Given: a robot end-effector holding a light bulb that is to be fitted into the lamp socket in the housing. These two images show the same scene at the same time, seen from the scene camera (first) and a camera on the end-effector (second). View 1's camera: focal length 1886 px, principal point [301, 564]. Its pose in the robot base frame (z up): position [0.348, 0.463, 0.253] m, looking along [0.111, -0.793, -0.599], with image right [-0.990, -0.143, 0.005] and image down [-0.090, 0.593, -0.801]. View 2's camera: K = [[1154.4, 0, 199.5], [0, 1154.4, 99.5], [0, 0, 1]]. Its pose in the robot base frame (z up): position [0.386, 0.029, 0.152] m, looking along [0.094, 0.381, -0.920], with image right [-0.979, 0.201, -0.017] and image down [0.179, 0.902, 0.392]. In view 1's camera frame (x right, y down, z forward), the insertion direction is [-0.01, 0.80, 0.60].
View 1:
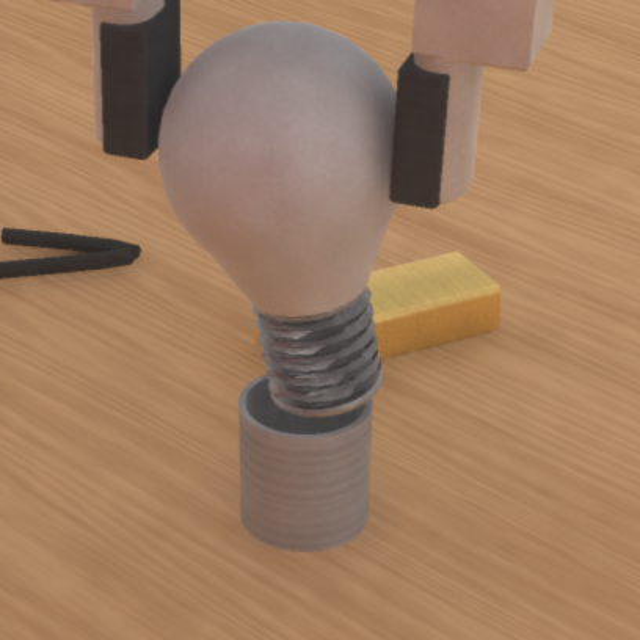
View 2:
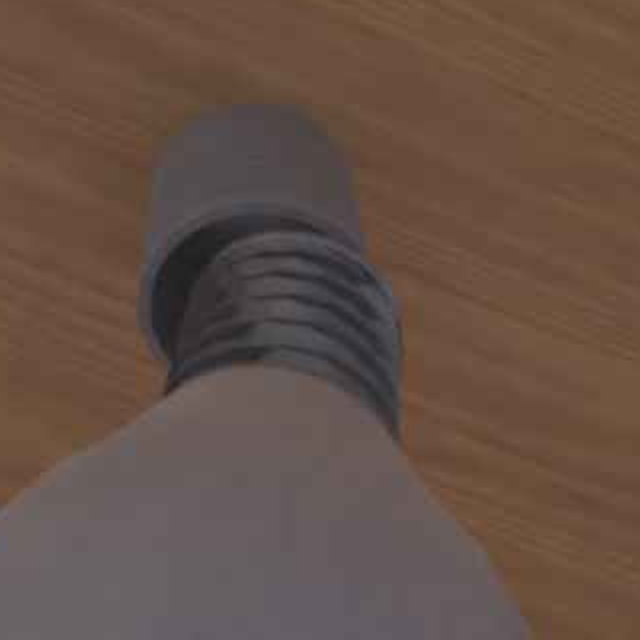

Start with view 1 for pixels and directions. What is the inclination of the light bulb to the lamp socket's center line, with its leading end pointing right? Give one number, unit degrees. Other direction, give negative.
+10
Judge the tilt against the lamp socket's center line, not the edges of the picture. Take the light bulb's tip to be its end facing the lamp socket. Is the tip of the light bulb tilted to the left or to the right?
The tip is tilted to the right.
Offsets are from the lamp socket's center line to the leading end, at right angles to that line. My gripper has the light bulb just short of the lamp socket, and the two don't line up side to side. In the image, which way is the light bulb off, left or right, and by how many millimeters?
Right, 5 mm
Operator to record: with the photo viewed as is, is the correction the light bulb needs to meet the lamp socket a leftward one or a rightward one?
Leftward
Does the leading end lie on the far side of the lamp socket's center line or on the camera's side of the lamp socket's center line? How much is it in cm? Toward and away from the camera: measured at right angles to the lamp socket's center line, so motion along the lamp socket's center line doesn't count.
0.0 cm
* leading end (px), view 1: [327, 387]
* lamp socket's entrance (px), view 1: [305, 401]
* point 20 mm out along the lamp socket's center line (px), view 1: [306, 322]
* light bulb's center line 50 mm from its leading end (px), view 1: [289, 182]
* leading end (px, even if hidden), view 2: [296, 313]
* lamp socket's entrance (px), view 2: [257, 309]
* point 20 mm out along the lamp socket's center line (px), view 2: [263, 412]
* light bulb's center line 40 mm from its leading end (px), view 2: [252, 582]
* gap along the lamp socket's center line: 0.4 cm
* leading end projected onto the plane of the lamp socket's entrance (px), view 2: [294, 297]
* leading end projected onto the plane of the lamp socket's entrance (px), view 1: [327, 401]
